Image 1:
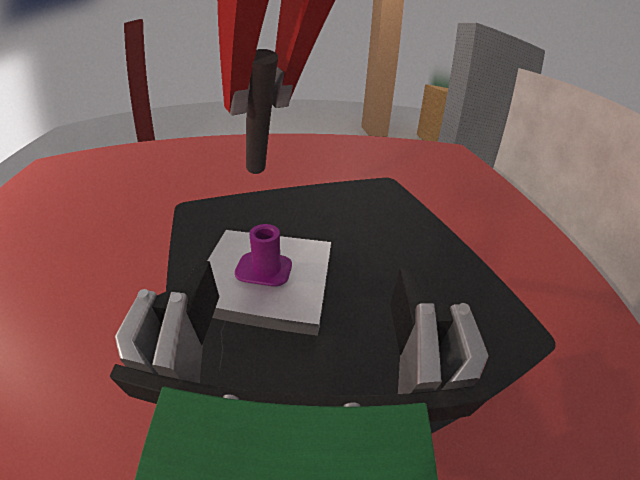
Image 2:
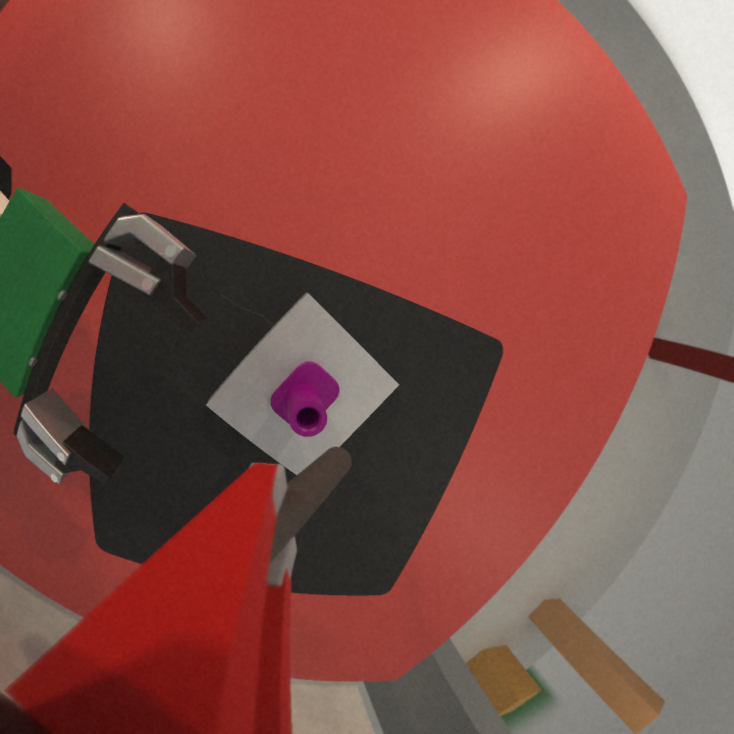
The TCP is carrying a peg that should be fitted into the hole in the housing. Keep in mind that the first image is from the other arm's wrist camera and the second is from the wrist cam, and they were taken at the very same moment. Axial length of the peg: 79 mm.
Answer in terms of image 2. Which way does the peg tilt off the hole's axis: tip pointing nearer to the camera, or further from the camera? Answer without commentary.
Further

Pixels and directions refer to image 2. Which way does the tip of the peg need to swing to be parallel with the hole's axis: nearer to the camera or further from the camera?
Nearer

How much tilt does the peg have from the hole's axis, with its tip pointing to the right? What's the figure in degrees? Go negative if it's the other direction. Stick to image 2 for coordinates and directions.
25

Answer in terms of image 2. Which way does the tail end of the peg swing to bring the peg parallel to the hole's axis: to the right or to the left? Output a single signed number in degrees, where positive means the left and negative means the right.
-25

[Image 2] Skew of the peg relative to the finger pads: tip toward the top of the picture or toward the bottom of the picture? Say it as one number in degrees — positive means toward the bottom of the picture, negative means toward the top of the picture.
11

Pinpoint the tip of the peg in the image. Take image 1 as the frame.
(255, 165)

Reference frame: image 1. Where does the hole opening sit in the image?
(264, 232)

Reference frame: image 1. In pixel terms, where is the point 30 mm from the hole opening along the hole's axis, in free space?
(262, 194)

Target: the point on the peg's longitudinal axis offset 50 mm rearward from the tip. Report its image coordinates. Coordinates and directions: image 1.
(259, 105)

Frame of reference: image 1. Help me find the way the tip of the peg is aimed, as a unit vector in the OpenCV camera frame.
[-0.20, 0.39, 0.90]

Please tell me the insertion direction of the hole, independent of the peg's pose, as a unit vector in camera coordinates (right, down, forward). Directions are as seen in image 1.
[-0.05, 0.80, 0.59]

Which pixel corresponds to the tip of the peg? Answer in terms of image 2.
(337, 460)

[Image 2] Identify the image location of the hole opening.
(308, 419)

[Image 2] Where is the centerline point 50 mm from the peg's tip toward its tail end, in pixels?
(282, 515)

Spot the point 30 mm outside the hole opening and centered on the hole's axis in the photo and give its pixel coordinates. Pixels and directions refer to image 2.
(316, 444)

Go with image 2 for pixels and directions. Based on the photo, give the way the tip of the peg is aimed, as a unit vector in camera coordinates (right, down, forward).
[0.22, -0.04, 0.97]

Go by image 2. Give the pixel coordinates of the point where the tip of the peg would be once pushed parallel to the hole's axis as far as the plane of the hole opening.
(319, 418)

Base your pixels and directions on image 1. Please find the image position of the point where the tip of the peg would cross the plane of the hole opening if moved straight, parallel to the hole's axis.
(259, 228)

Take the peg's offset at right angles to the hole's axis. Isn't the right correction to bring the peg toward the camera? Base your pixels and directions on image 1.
Yes

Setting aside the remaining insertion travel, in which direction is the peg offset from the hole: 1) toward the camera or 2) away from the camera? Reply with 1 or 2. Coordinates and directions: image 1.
2
